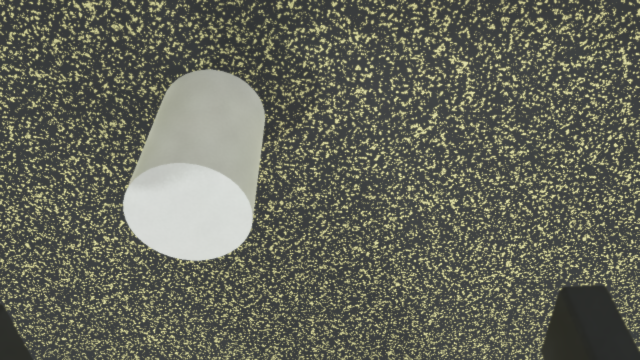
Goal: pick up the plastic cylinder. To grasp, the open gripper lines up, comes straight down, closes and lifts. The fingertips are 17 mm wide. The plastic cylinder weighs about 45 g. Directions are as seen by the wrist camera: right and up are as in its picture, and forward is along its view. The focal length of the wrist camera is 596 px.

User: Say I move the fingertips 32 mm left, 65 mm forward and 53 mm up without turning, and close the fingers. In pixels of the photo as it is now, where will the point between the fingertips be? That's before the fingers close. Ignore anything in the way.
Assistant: (192, 104)

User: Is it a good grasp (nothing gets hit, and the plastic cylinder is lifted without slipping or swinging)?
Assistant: Yes.
